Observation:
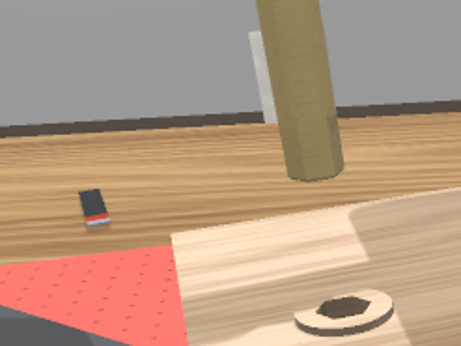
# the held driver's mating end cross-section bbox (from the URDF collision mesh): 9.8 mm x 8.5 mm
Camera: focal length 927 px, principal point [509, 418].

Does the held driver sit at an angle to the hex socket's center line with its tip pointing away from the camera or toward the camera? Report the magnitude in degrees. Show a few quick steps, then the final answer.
If it were straight, the held driver would be seen about 75° from end-on
It's seen about 78° from end-on
Its rear end leans 78 - 75 = 3° away from the camera, so its tip points toward the camera
Answer: toward, 3°
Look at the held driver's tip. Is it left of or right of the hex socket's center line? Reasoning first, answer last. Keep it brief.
Tip at [317, 175], hex socket at [343, 307]
Gap along the axis ≈ 21.8 mm
Pushed straight in, it lands at [336, 294]
Its miss has a component of 5.0 px left
Scale that way ≈ 5.61 px/mm
Offset = 5.0 / 5.61 = 0.9 mm
Answer: left
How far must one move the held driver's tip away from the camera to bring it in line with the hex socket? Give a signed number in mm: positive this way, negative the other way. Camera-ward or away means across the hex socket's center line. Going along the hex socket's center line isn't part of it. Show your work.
Tip at [317, 175], hex socket at [343, 307]
Gap along the axis ≈ 21.8 mm
Pushed straight in, it lands at [336, 294]
Its miss has a component of 14.0 px away from the camera
Scale that way ≈ 2.15 px/mm
Offset = 14.0 / 2.15 = 6.5 mm
Answer: -6.5
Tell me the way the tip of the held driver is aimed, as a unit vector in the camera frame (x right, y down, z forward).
[0.07, 0.88, 0.47]
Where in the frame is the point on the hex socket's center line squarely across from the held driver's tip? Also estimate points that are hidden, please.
[324, 185]
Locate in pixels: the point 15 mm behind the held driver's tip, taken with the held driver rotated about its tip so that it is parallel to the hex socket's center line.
[302, 84]
